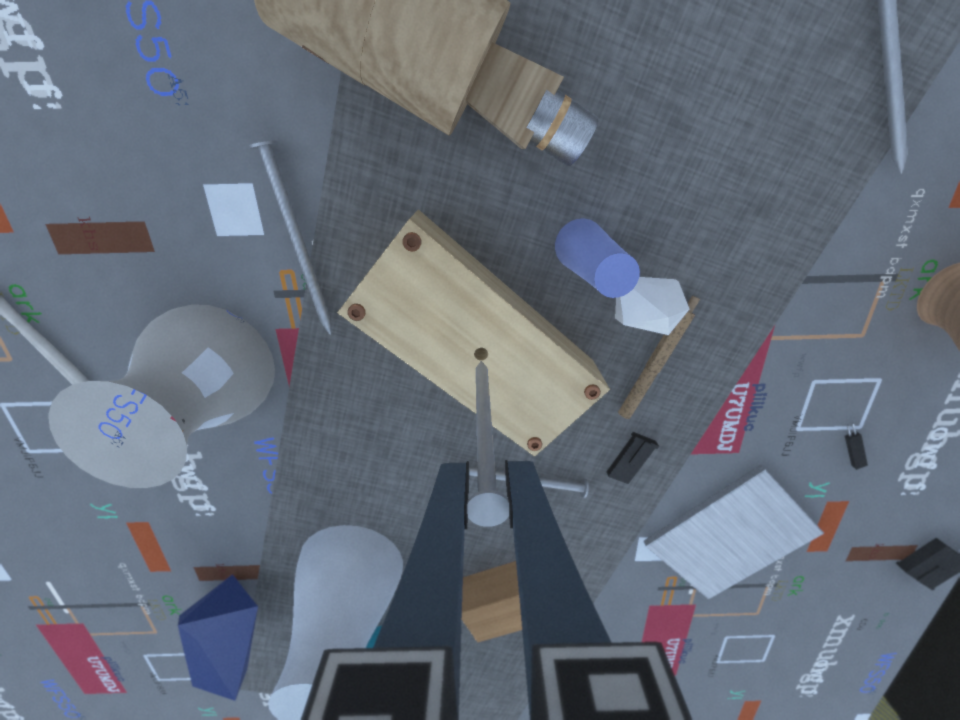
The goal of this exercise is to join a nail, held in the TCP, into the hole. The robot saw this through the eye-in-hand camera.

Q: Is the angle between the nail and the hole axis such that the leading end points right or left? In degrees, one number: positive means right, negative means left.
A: 0
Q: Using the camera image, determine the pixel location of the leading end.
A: [481, 361]
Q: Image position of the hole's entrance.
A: [481, 354]
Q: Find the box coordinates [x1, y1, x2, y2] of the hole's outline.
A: [474, 347, 488, 360]
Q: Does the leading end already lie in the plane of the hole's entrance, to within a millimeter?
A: no
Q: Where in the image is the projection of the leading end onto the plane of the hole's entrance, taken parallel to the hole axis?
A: [480, 355]
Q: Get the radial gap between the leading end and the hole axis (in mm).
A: 0.5 mm
